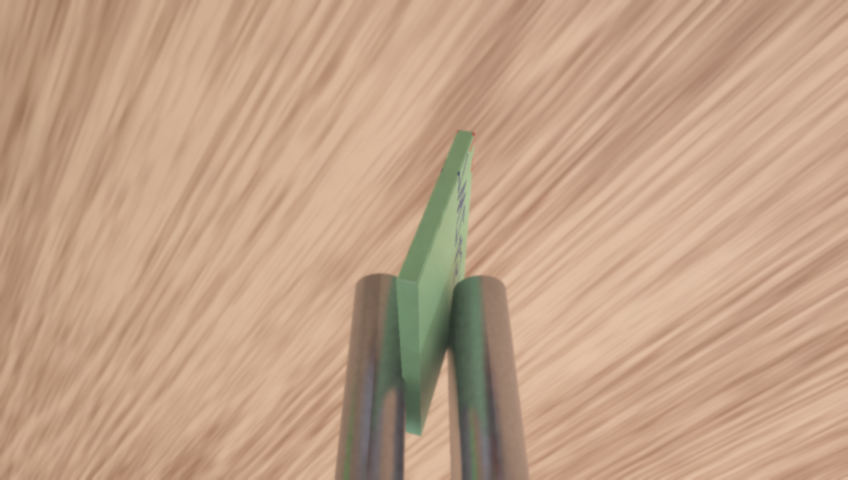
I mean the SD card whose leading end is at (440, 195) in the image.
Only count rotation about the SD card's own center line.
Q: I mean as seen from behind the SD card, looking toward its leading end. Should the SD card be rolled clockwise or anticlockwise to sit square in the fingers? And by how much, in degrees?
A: clockwise, 16°
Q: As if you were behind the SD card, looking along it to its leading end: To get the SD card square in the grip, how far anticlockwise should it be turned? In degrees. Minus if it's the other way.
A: -16
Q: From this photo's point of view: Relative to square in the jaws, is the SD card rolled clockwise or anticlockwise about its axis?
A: clockwise
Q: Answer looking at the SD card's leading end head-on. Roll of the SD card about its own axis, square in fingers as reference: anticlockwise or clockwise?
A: clockwise
